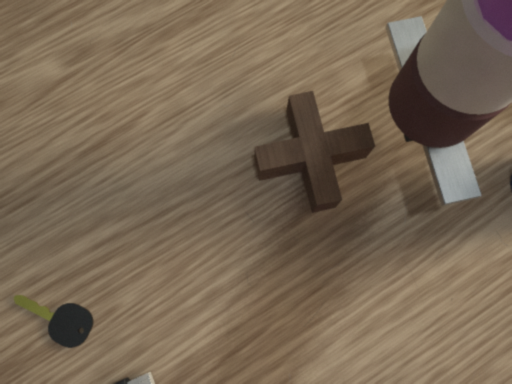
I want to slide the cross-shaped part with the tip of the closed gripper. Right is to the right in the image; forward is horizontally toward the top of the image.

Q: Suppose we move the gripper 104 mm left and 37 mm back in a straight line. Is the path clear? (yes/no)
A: no
